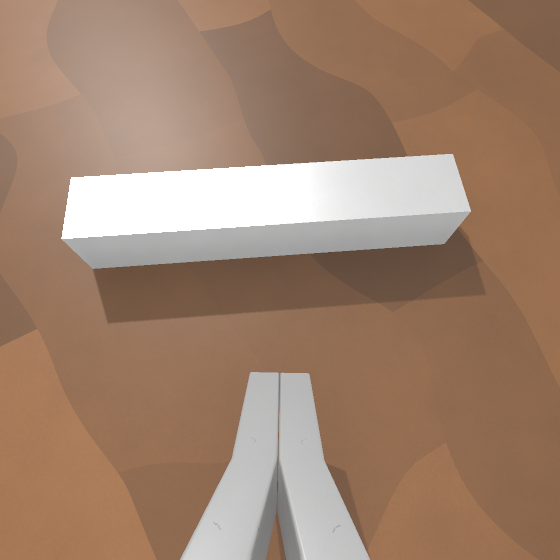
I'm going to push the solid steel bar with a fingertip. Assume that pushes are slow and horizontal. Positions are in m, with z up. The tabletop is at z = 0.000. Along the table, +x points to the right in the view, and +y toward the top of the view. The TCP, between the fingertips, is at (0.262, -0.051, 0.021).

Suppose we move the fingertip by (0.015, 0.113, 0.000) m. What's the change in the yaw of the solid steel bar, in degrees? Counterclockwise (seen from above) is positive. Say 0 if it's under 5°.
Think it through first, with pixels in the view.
The push goes from (279, 399) to (314, 127).
In the view, it goes mostly up.
The center of mass is at (268, 212). Projected to the push's height, it's at (267, 201).
The push's line passes right of the center of mass.
Pushing up, right of the center of mass, turns it counterclockwise.
Answer: 36

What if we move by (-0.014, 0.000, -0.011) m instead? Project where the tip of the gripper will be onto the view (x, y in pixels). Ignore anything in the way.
(238, 402)

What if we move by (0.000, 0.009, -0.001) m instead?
(279, 372)
